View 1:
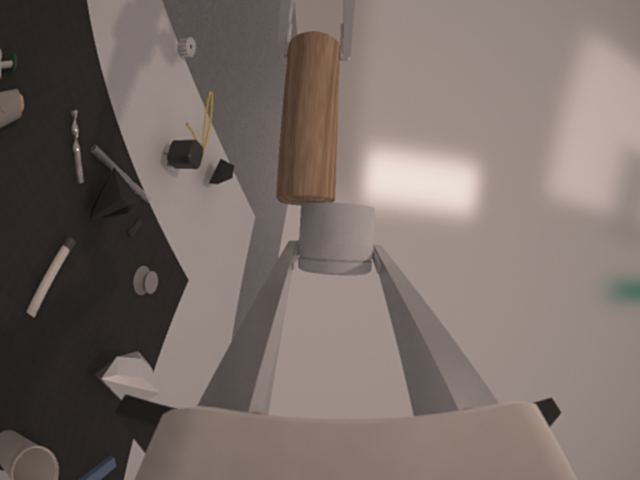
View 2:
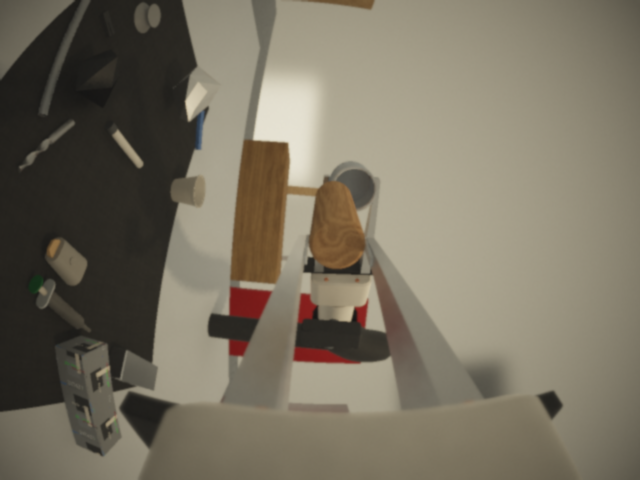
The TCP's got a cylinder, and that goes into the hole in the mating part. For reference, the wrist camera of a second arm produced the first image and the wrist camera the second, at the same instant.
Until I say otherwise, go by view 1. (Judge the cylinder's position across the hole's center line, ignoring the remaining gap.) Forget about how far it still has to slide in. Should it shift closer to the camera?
No

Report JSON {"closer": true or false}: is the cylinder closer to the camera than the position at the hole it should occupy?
{"closer": true}

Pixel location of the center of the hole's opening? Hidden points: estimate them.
x=337, y=207

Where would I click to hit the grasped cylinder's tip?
x=305, y=203

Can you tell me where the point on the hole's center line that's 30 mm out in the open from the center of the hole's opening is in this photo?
x=340, y=151

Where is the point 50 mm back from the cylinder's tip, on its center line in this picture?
x=310, y=109

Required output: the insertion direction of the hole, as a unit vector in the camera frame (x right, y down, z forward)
[-0.05, 1.00, 0.01]

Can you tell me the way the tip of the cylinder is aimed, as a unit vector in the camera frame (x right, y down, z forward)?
[-0.04, 1.00, 0.01]

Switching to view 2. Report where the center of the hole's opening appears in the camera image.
x=354, y=189

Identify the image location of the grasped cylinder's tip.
x=333, y=198

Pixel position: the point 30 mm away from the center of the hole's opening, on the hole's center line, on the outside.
x=358, y=198

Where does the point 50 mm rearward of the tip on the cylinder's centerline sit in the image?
x=335, y=217

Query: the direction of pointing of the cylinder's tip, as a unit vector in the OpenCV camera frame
[0.02, -0.39, 0.92]

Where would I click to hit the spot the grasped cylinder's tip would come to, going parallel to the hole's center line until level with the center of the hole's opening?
x=333, y=198

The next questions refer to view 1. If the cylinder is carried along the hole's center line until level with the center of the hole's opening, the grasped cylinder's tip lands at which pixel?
x=305, y=203

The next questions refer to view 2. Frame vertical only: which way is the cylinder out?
Toward the bottom
